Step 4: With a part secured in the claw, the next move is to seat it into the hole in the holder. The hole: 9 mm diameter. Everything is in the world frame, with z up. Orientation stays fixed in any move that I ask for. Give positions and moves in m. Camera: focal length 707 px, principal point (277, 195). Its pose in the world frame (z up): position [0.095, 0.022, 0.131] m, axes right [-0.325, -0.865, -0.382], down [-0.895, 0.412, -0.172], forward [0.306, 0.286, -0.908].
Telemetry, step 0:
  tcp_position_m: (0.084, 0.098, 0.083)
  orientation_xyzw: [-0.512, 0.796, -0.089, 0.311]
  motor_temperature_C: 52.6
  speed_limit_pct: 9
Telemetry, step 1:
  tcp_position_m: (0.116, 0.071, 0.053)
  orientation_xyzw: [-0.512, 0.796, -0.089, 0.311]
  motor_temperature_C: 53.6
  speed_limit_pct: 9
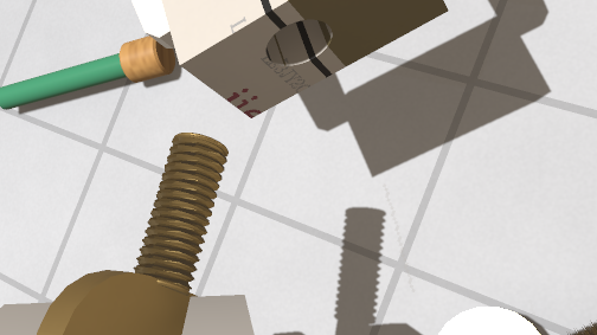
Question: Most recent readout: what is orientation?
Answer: [-0.512, 0.796, -0.089, 0.311]
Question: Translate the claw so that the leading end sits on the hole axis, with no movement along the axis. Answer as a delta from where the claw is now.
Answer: (0.000, -0.018, 0.002)
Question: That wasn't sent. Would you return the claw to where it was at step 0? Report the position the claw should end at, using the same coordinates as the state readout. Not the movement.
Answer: (0.084, 0.098, 0.083)
